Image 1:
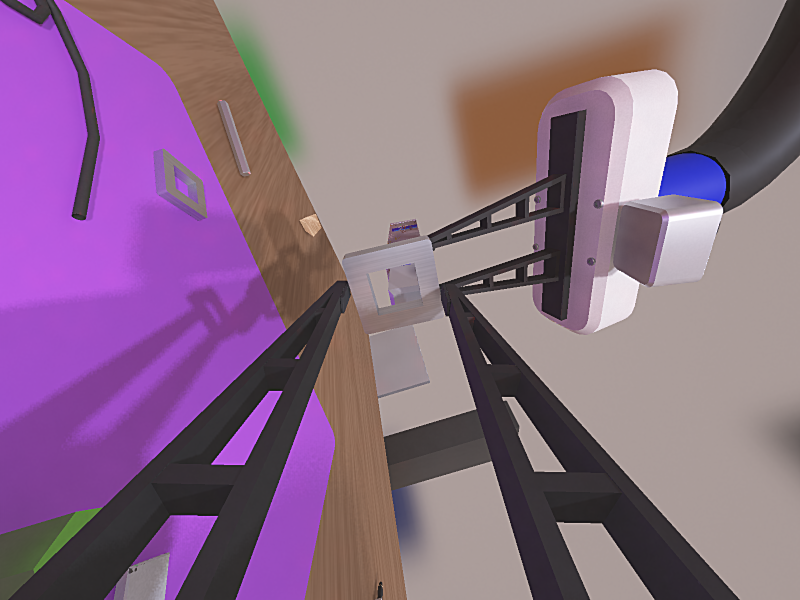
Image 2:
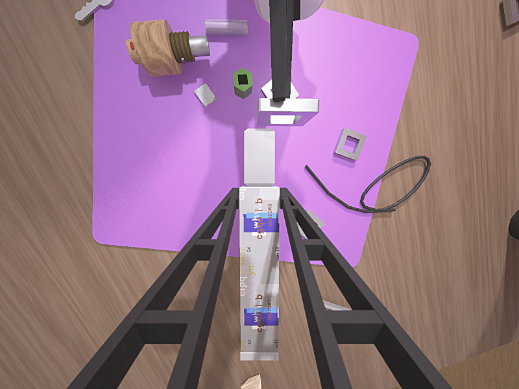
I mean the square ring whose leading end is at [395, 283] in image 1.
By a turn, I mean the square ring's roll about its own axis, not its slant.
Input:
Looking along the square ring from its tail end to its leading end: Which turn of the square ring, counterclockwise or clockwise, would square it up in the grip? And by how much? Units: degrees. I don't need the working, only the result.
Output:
Clockwise, 14.6°
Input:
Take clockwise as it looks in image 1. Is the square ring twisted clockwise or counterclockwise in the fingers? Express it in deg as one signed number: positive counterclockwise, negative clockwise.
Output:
14.6
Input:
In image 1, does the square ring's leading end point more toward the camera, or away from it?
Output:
Away
